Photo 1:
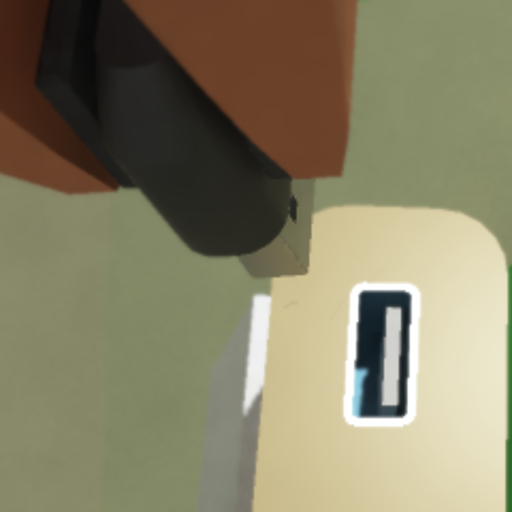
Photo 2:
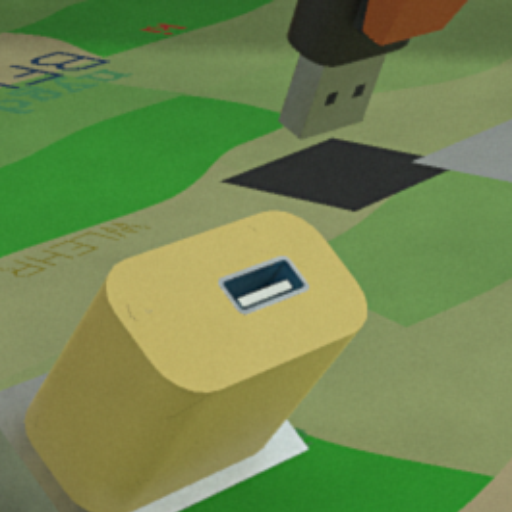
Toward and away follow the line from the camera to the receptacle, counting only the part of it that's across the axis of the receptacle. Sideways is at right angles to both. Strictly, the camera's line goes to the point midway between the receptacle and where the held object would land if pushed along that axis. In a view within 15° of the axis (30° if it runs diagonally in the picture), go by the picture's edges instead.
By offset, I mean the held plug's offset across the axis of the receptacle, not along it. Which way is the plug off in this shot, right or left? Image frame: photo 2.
It's off to the left.

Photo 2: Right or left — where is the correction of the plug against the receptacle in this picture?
Right

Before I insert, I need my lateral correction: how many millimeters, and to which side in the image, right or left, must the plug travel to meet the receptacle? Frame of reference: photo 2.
6.2 mm, right

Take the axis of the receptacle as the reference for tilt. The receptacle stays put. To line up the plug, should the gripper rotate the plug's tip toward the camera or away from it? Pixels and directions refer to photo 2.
Rotate the tip 7° away from the camera.

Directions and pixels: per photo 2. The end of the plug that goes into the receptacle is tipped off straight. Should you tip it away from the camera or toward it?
away

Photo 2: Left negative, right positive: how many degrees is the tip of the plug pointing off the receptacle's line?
13°

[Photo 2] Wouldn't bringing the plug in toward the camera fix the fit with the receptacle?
Yes

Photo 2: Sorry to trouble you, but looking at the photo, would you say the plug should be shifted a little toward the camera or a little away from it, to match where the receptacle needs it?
toward
